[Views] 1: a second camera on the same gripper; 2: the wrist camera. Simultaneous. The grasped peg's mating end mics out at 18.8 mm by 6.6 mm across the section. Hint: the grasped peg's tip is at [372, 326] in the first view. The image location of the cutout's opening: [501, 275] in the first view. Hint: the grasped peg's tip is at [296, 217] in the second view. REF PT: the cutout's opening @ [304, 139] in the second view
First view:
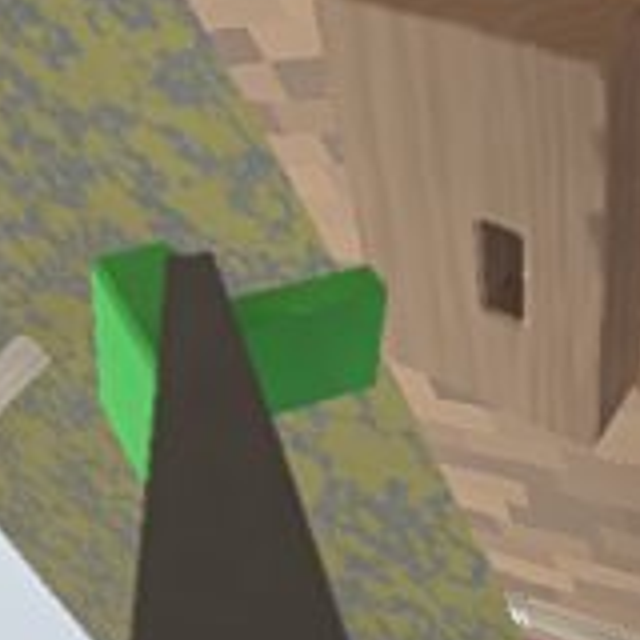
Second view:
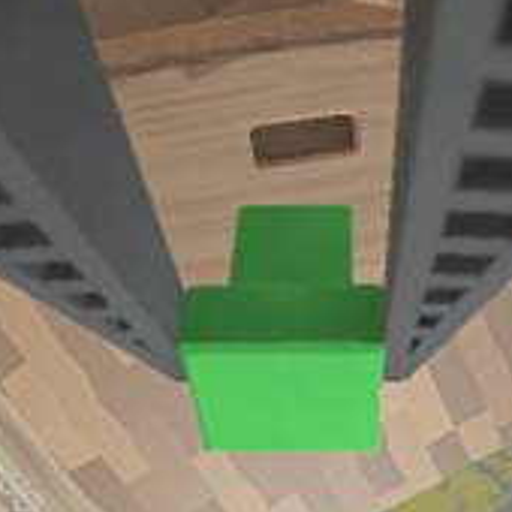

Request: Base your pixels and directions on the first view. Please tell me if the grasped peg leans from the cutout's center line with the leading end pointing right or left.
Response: right

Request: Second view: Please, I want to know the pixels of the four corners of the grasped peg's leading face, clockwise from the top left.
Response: [239, 205], [351, 204], [351, 229], [243, 230]

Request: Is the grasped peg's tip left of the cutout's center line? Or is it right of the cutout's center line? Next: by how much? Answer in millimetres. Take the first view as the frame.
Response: left, 10.3 mm

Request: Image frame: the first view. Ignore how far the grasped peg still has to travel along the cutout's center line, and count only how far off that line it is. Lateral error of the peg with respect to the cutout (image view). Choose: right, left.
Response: Left

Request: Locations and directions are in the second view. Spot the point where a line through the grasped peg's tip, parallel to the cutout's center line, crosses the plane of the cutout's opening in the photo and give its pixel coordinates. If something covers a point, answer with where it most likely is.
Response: [272, 185]

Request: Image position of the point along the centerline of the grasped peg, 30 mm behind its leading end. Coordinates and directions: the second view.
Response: [288, 363]

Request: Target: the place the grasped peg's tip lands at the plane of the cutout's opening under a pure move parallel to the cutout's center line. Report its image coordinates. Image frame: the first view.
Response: [454, 226]

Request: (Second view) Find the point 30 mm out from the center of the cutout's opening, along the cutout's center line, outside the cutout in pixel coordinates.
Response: [343, 174]

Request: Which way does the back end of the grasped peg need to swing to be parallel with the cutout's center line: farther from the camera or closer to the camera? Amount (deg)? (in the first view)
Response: farther, 1 degree

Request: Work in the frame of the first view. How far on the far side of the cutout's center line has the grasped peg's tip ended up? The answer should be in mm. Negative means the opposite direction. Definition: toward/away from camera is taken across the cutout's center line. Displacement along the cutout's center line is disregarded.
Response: -2.3

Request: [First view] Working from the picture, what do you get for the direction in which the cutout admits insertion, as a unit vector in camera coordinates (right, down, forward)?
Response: [0.66, -0.69, 0.30]

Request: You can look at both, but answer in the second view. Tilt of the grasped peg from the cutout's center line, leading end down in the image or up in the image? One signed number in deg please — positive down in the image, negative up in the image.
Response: -28

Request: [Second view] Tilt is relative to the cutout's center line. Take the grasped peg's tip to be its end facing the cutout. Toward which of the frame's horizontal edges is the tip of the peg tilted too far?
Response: Toward the top edge

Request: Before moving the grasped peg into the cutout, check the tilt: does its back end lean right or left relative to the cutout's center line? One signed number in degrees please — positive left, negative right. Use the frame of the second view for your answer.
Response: 13

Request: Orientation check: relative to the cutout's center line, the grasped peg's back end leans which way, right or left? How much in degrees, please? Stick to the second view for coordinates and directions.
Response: left, 13 degrees

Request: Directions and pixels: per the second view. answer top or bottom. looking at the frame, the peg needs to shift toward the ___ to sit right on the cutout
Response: top
